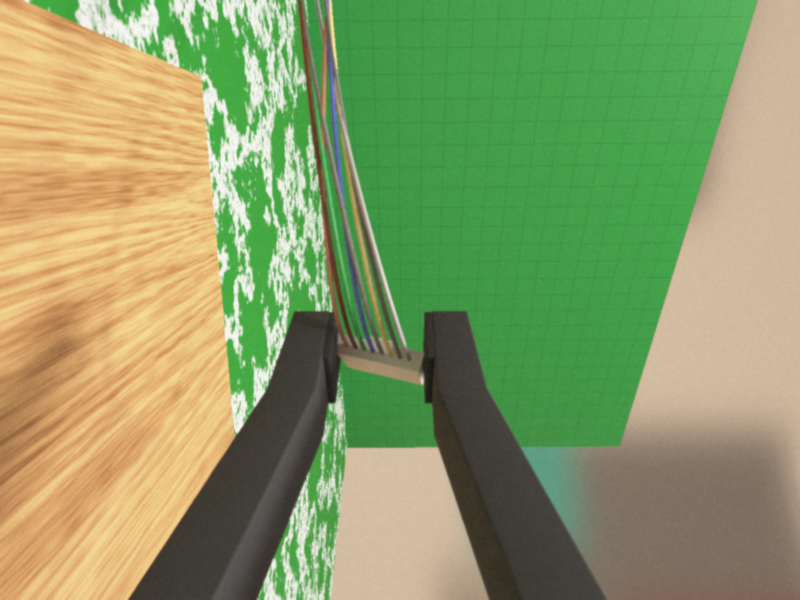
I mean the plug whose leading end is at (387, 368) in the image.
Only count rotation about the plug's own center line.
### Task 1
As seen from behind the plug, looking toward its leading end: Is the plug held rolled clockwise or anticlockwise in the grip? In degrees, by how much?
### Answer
clockwise, 15°

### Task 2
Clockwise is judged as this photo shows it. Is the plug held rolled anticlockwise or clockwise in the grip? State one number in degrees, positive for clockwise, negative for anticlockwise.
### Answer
15

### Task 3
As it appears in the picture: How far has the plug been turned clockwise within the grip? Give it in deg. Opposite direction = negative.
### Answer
15

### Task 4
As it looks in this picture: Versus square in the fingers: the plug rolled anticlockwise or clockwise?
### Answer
clockwise
